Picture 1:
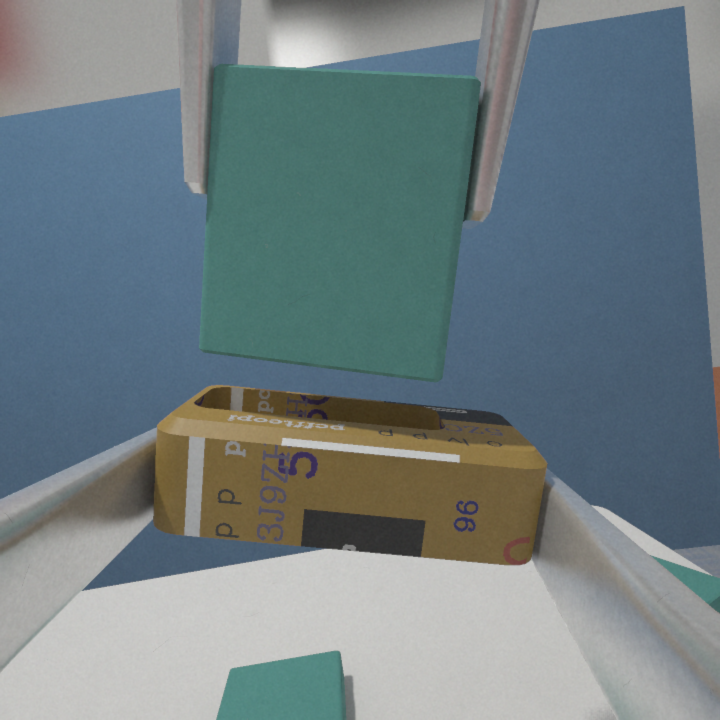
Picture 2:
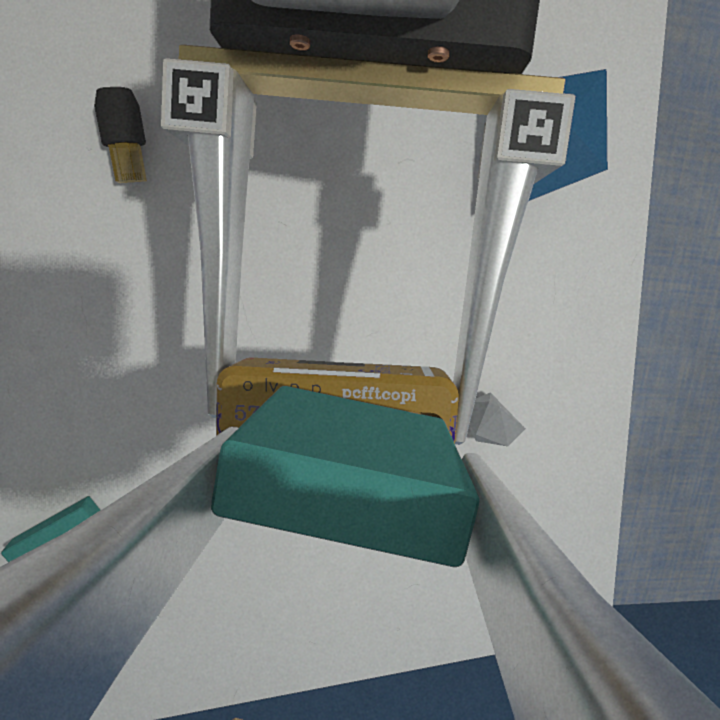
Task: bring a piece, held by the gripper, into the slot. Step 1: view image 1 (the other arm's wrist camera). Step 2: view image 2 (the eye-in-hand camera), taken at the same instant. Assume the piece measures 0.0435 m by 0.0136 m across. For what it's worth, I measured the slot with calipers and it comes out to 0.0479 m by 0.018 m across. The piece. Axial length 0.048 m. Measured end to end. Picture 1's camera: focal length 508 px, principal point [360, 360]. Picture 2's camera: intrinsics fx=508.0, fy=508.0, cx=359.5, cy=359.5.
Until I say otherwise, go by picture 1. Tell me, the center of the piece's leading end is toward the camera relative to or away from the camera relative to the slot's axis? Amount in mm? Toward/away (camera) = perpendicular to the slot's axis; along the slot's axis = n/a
toward, 7 mm
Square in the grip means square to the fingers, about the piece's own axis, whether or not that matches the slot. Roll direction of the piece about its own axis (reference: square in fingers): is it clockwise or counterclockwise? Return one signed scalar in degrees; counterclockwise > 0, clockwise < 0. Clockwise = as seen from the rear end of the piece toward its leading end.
-6
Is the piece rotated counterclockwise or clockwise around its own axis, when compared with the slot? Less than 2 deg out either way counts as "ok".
clockwise
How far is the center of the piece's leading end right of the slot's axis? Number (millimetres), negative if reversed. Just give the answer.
-1
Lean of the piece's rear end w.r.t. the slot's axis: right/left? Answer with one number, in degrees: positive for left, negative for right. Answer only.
0
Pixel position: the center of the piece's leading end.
[323, 361]
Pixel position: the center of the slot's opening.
[322, 406]
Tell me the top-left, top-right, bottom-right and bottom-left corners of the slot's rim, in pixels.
[188, 406], [215, 385], [433, 407], [448, 431]
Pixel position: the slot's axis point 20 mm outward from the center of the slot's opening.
[331, 307]
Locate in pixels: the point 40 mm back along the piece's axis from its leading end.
[344, 133]
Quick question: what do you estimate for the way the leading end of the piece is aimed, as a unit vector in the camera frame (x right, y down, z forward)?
[-0.10, 0.98, 0.16]
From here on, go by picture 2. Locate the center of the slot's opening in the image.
[357, 440]
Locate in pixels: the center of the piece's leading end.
[357, 426]
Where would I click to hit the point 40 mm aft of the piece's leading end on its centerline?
[346, 487]
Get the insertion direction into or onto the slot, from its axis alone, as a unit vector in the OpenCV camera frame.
[0.05, -0.14, 0.99]
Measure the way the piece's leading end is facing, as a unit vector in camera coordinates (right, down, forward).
[0.05, -0.14, 0.99]
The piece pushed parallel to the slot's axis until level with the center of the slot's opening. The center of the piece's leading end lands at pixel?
[359, 416]
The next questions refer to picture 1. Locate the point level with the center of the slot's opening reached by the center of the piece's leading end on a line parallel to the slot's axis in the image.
[318, 415]
